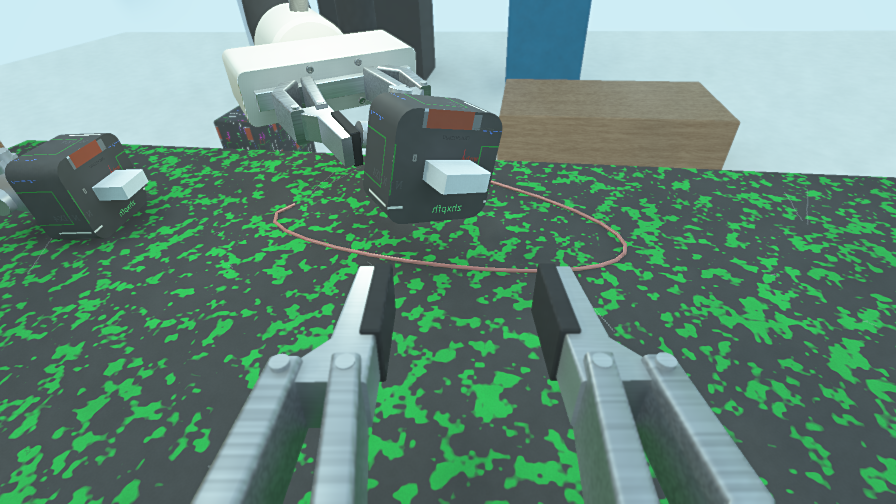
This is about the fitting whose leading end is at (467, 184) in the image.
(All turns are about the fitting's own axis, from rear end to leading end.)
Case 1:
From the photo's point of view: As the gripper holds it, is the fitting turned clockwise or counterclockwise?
clockwise
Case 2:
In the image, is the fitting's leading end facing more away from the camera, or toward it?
toward
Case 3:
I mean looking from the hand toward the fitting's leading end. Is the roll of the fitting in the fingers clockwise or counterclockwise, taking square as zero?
counterclockwise
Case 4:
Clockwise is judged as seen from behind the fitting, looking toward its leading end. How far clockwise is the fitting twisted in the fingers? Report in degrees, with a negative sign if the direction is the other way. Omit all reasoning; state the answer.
-14
